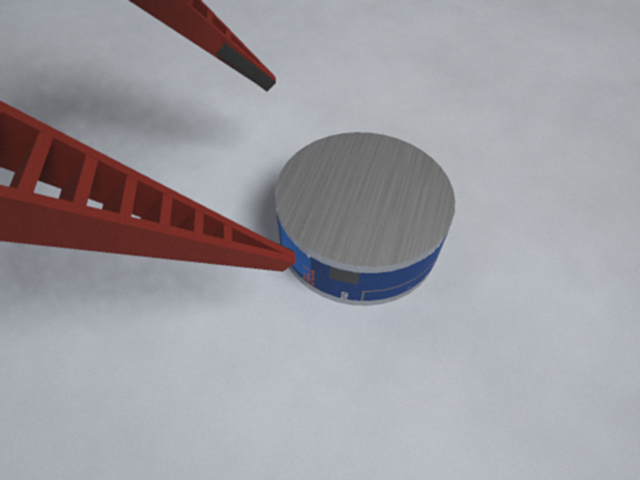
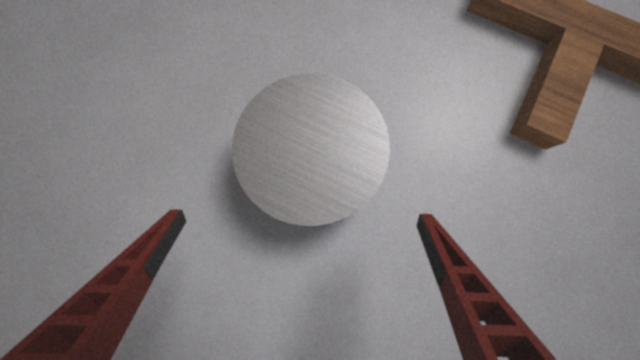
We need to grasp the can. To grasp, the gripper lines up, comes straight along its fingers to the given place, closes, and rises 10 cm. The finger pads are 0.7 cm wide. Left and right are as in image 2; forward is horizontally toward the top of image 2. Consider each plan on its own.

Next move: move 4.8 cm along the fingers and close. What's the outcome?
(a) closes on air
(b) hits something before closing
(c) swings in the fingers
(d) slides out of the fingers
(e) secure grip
e

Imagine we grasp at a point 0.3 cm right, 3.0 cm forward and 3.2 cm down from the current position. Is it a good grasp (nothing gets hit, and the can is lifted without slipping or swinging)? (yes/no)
yes

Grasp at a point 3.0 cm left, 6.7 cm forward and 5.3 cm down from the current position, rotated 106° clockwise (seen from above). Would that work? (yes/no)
no

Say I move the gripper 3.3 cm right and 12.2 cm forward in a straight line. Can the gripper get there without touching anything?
Yes.

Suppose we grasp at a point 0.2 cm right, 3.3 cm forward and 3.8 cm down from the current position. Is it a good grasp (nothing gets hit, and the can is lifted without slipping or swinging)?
Yes
